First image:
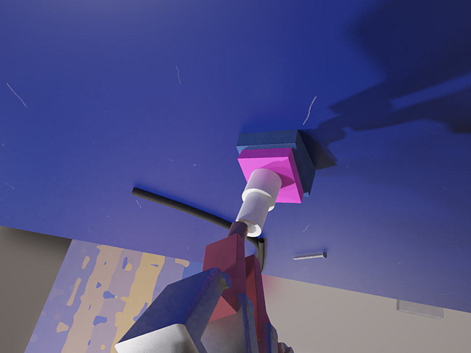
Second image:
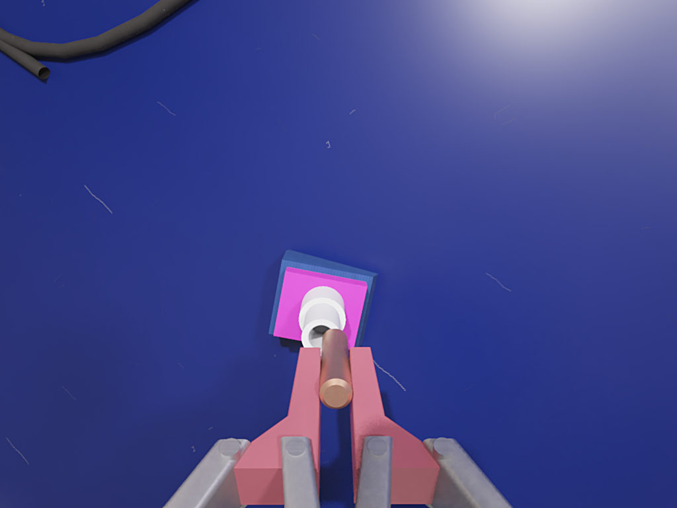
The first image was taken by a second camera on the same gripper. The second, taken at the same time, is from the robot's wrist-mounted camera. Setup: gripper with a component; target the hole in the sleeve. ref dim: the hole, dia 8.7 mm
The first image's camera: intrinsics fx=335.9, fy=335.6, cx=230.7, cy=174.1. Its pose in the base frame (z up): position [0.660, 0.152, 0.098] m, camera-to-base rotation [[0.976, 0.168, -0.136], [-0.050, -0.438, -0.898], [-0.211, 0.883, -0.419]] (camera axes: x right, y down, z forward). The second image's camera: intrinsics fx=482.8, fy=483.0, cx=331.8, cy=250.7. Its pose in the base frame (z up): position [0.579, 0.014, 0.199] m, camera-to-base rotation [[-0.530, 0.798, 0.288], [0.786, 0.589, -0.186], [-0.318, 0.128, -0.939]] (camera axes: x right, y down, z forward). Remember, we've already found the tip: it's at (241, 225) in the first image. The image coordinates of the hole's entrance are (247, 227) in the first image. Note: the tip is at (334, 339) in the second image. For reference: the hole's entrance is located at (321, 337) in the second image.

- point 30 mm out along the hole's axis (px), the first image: (225, 284)
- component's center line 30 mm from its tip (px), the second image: (335, 381)
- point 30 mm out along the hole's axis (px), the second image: (319, 379)
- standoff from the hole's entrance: 2.0 mm
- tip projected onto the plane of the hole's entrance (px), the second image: (334, 337)
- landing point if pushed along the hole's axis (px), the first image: (242, 221)

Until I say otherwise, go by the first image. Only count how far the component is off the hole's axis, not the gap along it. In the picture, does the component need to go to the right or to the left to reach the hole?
It needs to go to the right.

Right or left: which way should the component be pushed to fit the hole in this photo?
It should be pushed to the right.

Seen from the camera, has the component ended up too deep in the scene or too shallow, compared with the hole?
Too shallow

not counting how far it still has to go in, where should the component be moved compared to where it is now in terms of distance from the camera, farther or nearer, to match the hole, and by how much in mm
farther, 3.2 mm

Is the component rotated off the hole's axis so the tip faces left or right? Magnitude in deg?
0°
